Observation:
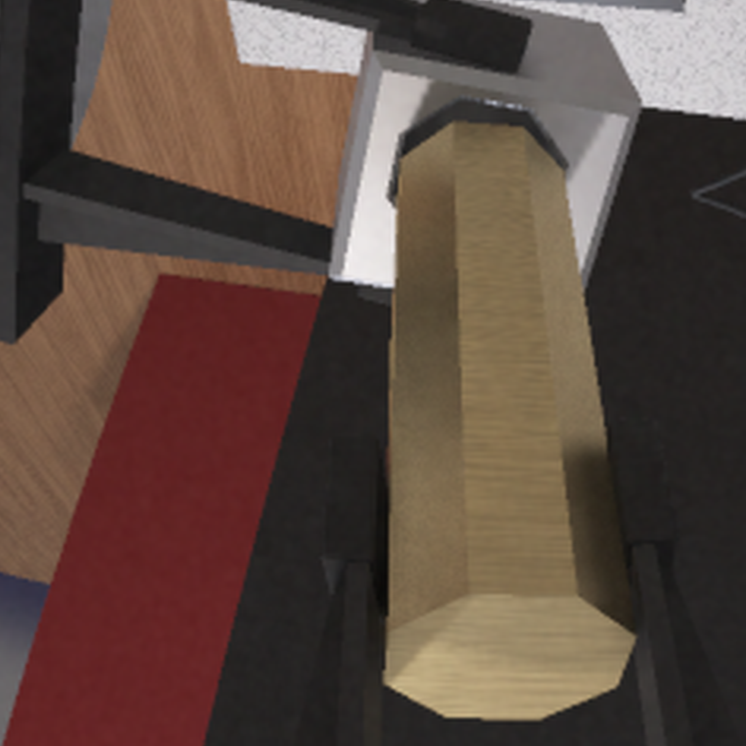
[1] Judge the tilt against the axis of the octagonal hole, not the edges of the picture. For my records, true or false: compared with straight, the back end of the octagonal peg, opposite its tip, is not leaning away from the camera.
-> False

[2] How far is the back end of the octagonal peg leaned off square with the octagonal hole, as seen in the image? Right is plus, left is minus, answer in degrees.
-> -3°

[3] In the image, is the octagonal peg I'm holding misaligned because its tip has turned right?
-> Yes

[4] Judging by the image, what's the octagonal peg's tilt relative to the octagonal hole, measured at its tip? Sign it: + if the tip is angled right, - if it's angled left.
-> 3°
